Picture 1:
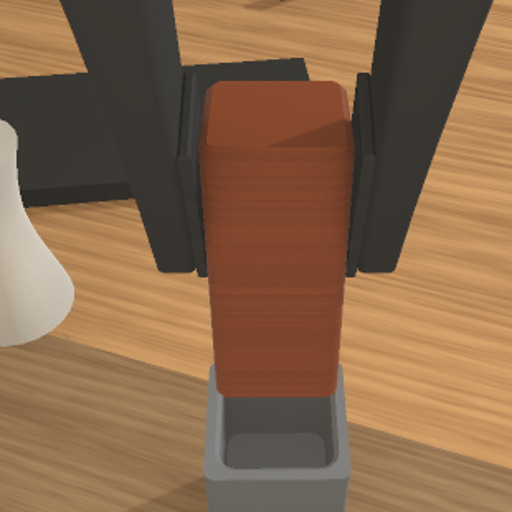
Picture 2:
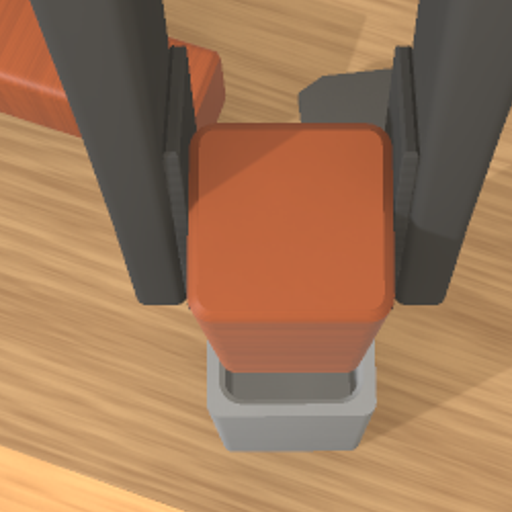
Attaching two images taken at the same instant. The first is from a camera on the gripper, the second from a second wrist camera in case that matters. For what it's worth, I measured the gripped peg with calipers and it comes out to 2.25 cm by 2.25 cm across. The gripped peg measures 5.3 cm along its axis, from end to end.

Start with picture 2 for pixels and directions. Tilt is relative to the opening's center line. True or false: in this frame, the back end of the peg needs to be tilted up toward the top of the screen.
True
